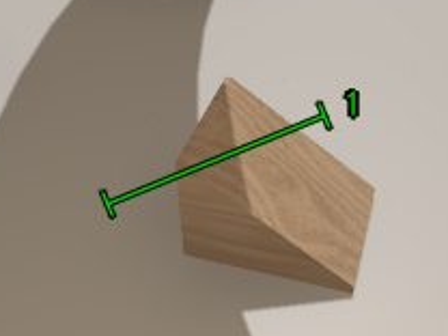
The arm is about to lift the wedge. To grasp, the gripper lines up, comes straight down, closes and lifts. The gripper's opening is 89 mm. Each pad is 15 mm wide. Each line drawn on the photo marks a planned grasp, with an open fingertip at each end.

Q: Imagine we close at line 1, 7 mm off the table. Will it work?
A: No.
